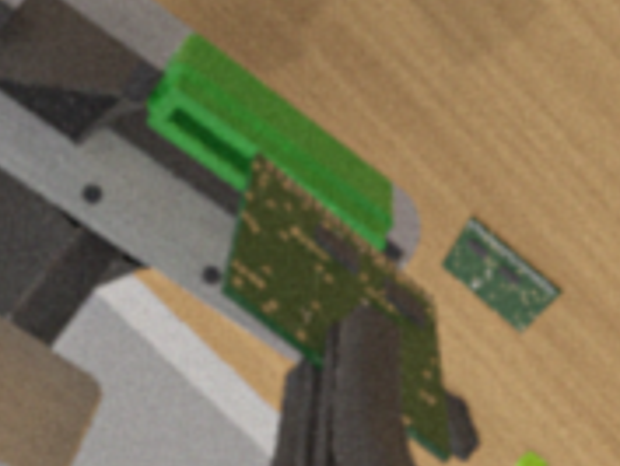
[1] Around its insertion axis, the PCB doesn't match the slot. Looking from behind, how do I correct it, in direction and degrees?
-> Counter-clockwise by 3°

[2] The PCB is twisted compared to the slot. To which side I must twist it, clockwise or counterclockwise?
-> Counterclockwise

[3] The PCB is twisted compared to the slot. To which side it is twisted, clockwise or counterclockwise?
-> Clockwise

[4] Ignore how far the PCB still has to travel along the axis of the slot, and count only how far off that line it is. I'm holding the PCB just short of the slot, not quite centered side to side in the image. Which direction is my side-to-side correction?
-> Leftward.

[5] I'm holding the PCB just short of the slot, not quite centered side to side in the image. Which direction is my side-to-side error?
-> Rightward.

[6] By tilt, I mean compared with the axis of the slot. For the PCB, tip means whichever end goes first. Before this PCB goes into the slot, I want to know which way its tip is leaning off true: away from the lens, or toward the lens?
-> Away from the lens

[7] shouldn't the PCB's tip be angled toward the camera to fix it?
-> yes

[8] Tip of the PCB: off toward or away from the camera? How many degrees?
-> Away, 2°
